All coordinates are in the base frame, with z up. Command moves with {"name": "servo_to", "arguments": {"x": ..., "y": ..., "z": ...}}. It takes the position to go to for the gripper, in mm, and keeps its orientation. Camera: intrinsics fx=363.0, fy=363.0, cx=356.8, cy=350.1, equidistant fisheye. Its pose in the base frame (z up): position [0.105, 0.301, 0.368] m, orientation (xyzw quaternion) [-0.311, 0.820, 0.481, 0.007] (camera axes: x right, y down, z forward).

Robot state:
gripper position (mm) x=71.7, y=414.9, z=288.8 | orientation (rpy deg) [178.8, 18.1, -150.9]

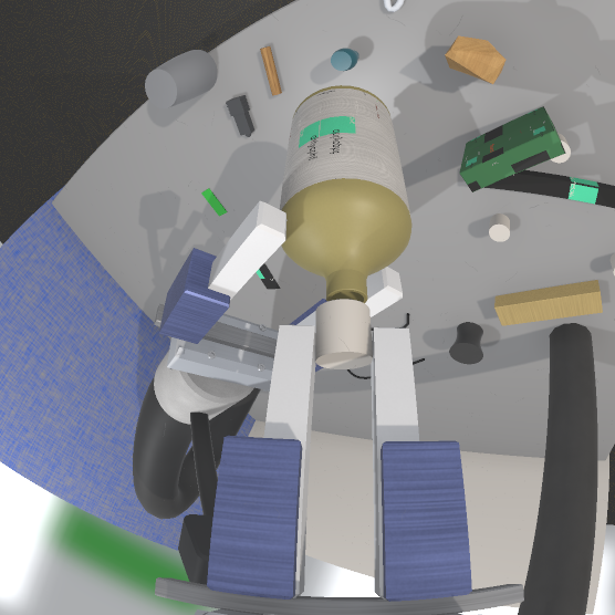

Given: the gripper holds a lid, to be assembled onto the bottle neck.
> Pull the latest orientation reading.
[178.8, 18.1, -150.9]
